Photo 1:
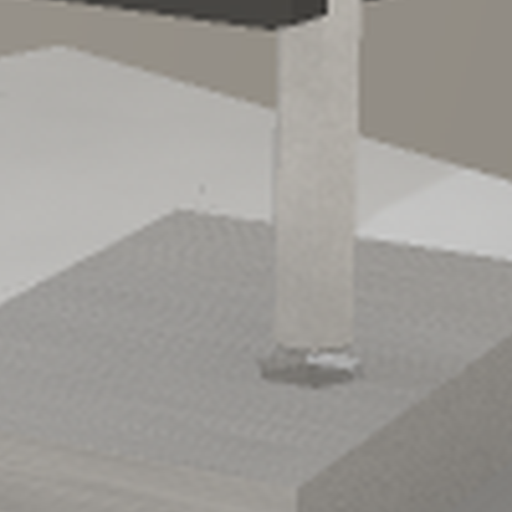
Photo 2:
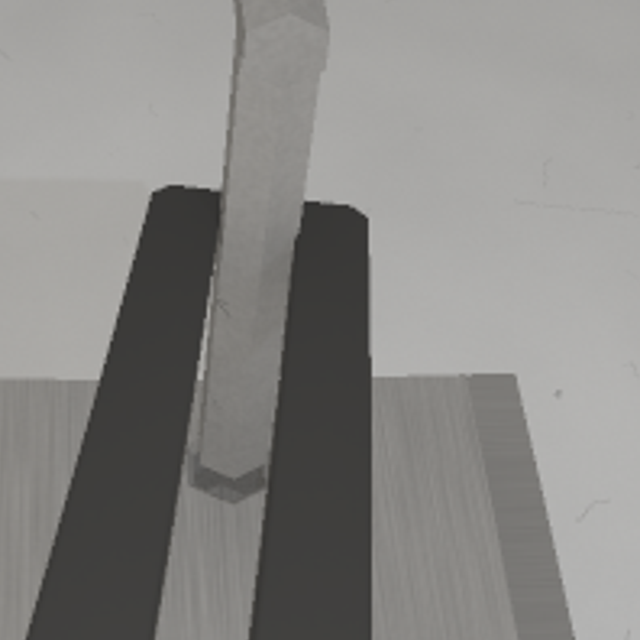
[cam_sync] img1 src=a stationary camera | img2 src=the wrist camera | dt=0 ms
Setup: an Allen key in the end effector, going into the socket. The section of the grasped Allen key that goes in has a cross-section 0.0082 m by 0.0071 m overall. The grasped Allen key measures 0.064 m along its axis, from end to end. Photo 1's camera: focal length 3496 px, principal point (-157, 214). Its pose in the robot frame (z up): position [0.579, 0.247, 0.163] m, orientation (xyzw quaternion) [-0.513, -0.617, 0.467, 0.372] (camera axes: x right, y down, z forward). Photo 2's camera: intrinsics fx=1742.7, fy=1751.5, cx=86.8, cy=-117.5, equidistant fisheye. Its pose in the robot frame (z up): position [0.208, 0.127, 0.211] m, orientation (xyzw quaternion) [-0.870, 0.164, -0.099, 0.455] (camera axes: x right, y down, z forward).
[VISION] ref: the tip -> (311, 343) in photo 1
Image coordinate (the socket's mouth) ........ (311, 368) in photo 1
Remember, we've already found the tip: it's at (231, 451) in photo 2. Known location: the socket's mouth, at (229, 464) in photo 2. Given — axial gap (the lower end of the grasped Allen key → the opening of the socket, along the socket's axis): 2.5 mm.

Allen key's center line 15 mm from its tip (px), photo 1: (314, 188)
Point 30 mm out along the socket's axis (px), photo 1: (317, 55)
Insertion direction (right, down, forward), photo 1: [0.02, 0.96, 0.29]
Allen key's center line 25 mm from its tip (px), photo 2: (249, 299)
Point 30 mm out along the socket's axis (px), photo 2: (253, 281)
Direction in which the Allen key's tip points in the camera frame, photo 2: [-0.02, 0.82, 0.57]
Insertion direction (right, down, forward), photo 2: [-0.02, 0.82, 0.57]
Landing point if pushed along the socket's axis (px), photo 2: (229, 465)
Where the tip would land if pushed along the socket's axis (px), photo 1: (310, 368)
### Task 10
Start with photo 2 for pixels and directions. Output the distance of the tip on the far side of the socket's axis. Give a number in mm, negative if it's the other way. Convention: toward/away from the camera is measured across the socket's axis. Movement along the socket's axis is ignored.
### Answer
-0.1
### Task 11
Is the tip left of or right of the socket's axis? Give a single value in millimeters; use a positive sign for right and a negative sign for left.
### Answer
0.0
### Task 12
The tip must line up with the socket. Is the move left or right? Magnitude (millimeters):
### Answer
0.0 mm
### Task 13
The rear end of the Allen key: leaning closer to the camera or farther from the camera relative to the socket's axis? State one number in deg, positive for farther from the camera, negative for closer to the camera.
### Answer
0
